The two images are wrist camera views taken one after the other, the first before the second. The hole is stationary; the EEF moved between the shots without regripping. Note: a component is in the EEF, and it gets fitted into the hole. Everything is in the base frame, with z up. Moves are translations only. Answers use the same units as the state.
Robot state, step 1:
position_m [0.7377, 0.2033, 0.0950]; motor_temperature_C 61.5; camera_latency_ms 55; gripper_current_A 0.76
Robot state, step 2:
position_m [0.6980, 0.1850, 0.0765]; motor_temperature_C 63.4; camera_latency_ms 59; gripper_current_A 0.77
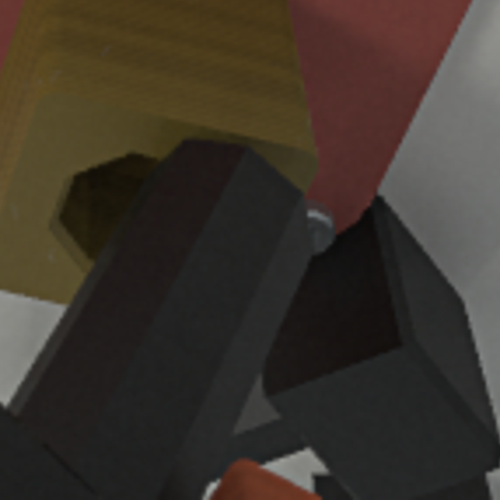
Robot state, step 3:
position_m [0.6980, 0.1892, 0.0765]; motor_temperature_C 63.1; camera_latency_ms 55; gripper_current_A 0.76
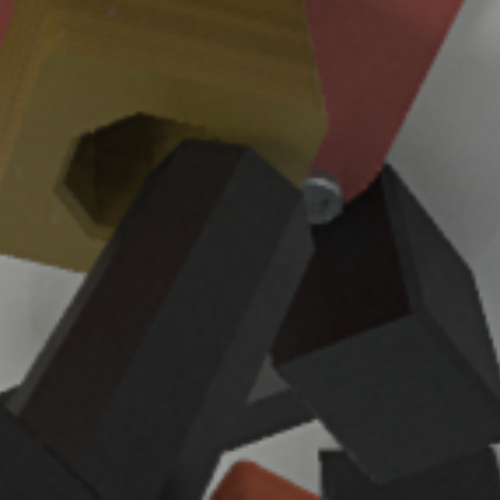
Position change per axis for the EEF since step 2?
[0.0000, 0.0042, 0.0000]
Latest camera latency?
55 ms
